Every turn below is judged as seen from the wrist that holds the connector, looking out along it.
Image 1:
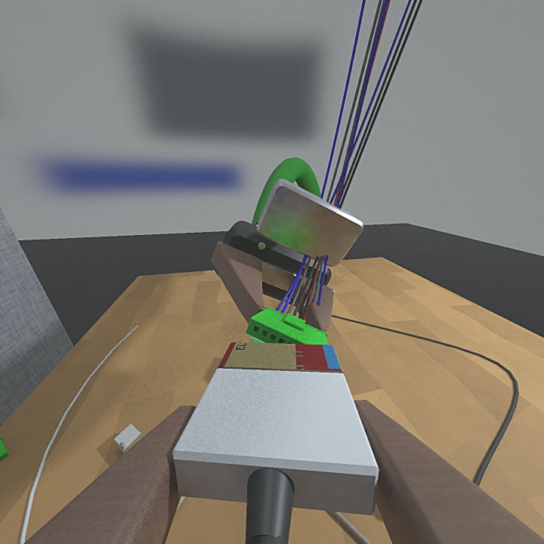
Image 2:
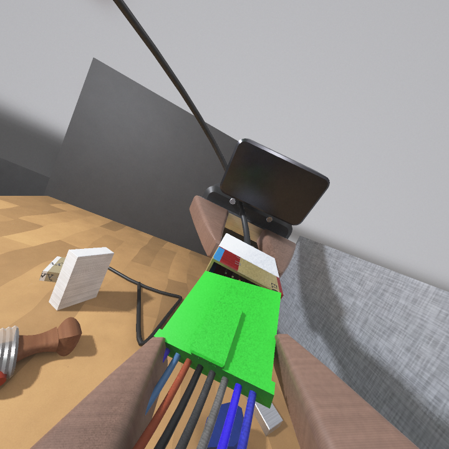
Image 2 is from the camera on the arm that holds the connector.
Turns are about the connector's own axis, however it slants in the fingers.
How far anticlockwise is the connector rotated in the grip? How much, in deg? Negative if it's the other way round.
-1
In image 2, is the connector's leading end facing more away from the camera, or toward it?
Away
